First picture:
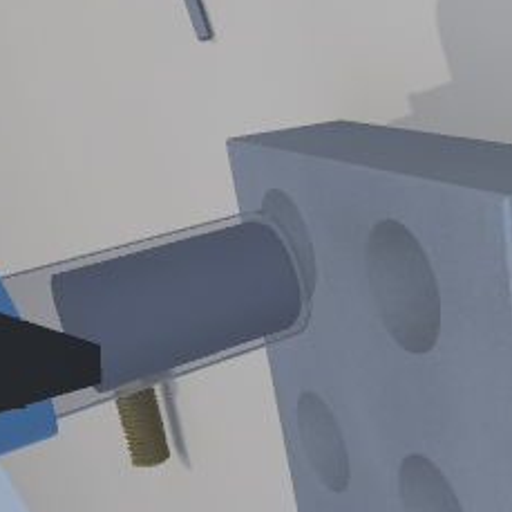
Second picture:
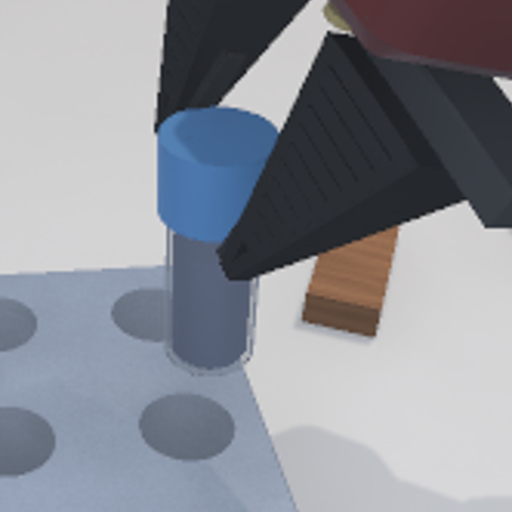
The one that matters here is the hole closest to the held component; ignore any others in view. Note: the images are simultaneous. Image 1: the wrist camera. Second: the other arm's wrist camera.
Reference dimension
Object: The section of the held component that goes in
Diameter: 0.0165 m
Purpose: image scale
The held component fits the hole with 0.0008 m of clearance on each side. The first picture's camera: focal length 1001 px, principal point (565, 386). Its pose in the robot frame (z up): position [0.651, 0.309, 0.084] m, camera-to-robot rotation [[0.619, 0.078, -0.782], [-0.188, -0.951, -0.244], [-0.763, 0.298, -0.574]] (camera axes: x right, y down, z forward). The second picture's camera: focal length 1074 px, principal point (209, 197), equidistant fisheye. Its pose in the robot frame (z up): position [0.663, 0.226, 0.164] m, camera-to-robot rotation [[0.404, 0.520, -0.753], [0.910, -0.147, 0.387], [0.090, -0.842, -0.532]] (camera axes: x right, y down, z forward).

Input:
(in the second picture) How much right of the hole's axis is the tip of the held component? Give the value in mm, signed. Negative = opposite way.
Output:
2
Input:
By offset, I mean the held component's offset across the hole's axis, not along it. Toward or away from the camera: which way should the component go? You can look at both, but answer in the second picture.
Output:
Toward the camera
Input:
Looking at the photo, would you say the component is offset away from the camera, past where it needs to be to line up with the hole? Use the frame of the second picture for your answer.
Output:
Yes
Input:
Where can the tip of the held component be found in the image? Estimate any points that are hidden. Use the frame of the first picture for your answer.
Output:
(282, 271)
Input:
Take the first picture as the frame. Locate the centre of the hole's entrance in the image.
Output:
(401, 287)
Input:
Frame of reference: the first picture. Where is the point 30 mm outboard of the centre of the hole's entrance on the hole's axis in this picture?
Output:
(177, 351)
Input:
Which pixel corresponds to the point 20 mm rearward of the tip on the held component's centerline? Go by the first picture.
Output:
(123, 319)
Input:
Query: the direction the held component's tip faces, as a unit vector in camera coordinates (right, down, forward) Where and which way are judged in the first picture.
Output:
[0.76, -0.34, 0.55]
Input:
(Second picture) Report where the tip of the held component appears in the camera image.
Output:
(208, 350)
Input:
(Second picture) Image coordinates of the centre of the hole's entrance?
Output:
(187, 426)
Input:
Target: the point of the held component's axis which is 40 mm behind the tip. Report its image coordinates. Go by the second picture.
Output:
(217, 164)
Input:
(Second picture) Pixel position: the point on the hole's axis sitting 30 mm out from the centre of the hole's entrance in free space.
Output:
(200, 301)
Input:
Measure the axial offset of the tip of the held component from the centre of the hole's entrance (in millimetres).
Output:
13 mm
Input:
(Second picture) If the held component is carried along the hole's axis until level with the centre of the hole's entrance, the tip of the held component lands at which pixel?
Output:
(202, 401)
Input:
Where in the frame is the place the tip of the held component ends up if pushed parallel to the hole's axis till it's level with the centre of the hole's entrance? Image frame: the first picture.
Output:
(373, 248)
